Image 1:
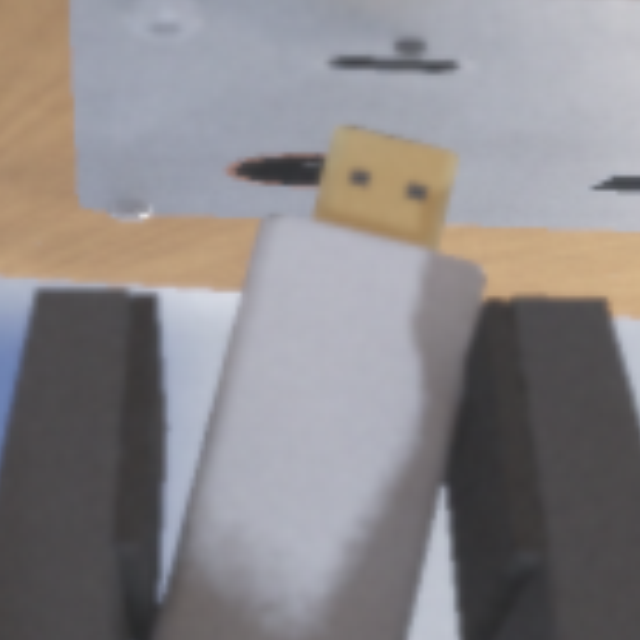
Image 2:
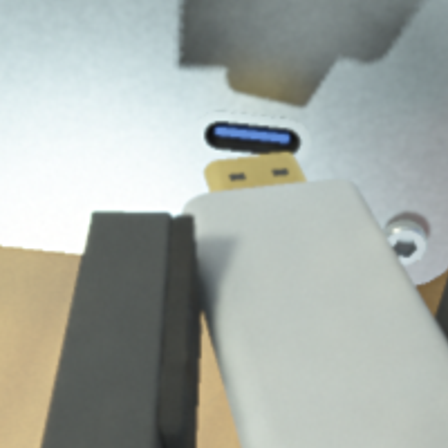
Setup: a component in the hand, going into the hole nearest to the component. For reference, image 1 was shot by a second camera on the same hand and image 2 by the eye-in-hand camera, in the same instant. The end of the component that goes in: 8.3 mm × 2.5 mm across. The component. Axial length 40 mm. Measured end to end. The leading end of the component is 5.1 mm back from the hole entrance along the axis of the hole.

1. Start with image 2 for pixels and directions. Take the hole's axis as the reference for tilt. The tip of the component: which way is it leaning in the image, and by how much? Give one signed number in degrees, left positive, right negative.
13°
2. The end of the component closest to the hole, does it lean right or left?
It leans left.
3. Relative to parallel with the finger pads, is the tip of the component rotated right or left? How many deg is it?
13 degrees left
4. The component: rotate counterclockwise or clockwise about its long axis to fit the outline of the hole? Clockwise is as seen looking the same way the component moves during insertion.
clockwise
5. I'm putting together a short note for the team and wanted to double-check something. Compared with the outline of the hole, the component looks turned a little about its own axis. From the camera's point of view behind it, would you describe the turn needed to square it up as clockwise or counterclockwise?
Clockwise
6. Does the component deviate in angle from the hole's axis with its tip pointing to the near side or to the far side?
near side
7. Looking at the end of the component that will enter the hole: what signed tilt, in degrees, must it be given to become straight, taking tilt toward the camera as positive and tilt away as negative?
-2°
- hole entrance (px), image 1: (393, 64)
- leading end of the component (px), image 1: (397, 140)
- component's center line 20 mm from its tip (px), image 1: (324, 445)
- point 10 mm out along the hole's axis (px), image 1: (395, 214)
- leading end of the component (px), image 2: (249, 166)
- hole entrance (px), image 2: (252, 138)
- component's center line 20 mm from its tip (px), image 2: (313, 314)
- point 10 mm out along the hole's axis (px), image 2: (251, 196)
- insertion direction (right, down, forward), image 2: [0.02, -0.47, 0.88]
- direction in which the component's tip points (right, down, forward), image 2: [-0.21, -0.50, 0.84]
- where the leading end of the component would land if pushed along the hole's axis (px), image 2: (250, 138)
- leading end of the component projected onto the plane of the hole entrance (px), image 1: (396, 64)
